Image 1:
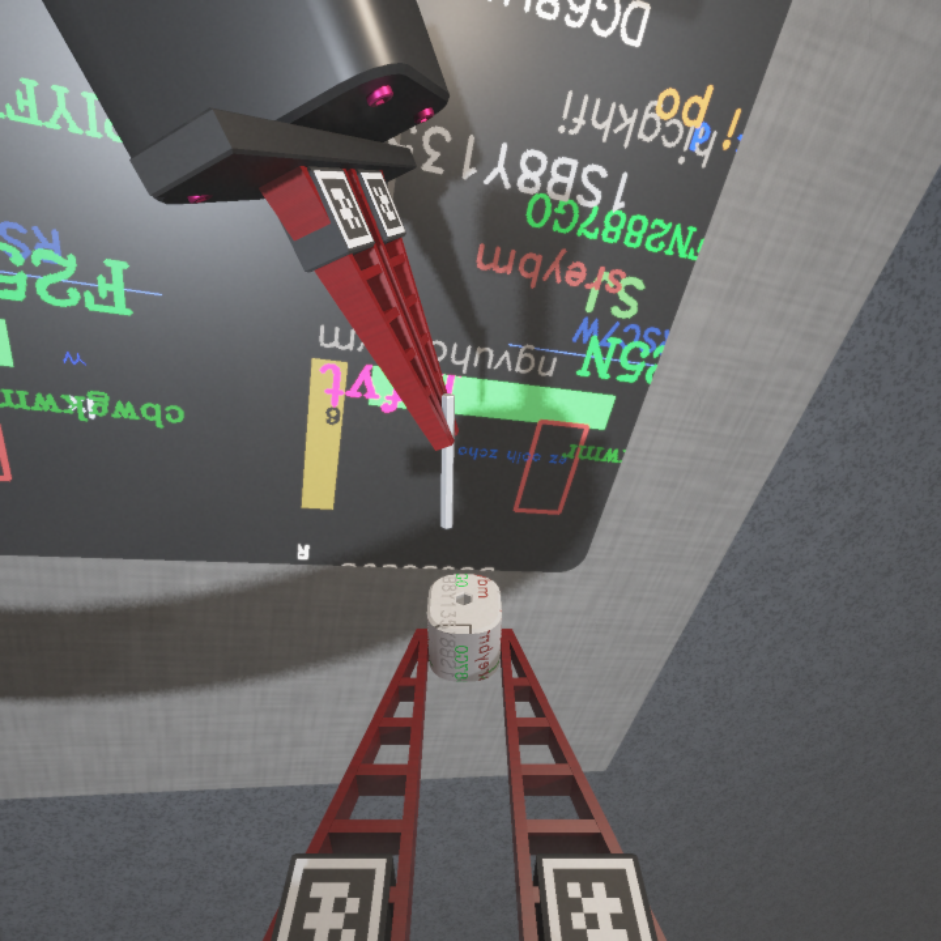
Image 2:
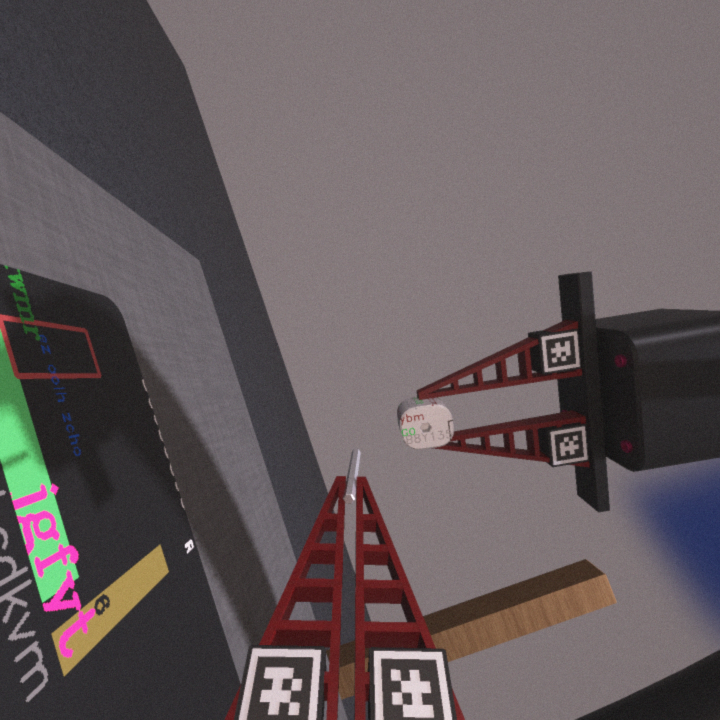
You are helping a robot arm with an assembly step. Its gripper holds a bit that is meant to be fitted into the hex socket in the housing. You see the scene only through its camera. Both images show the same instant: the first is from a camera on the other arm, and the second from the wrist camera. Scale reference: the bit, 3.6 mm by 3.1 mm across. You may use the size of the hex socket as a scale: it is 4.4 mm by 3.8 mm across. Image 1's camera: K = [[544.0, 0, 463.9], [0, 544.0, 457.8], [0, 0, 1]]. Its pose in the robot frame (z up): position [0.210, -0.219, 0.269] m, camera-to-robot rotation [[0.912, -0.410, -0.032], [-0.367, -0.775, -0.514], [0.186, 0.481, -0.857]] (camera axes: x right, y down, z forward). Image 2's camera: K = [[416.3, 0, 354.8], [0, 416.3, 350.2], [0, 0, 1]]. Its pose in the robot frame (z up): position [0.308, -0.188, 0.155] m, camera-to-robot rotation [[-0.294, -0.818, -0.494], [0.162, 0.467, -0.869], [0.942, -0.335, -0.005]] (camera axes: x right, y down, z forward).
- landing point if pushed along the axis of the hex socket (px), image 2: (356, 450)
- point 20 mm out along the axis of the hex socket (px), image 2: (434, 446)
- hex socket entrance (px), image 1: (463, 598)
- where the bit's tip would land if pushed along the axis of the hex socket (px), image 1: (446, 532)
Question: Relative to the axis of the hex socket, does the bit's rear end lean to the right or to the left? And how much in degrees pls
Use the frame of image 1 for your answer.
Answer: right, 1°
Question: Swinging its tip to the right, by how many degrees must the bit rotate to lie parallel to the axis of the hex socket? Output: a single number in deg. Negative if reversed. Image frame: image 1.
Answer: 1
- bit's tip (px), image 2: (356, 452)
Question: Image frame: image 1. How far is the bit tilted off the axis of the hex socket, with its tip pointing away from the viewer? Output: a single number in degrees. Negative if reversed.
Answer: -2
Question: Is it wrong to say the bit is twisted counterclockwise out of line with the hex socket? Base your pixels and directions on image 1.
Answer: Yes
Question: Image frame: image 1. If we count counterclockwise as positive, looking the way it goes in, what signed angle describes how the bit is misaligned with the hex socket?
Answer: -10°
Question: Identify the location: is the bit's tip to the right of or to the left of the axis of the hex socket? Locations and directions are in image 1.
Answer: left
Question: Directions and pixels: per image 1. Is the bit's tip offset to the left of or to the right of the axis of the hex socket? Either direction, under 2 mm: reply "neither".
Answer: left
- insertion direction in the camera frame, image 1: [0.00, 0.90, 0.44]
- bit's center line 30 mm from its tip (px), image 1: (448, 430)
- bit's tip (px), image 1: (446, 526)
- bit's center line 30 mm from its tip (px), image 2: (350, 484)
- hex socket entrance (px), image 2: (425, 428)
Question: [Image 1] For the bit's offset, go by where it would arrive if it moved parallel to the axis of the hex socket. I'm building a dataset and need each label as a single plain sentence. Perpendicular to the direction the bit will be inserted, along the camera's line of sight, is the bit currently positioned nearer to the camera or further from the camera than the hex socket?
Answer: It is positioned further from the camera.
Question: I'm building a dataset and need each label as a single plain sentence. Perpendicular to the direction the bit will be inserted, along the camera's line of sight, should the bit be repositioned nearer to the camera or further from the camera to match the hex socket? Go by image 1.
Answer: It should be repositioned nearer to the camera.
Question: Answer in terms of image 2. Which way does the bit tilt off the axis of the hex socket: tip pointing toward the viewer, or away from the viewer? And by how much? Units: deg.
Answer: away, 1°
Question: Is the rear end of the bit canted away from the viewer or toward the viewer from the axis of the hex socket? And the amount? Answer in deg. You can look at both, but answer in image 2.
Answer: toward, 1°
